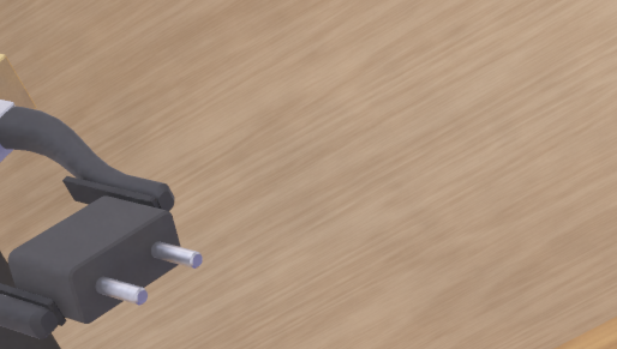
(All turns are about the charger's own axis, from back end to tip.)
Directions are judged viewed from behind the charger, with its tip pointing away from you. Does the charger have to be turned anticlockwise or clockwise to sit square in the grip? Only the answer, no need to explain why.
Clockwise
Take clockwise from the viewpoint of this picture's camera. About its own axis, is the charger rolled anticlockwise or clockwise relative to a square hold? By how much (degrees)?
Clockwise, 14.9°
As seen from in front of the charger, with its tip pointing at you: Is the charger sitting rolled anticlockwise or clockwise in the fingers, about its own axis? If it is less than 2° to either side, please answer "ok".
Clockwise
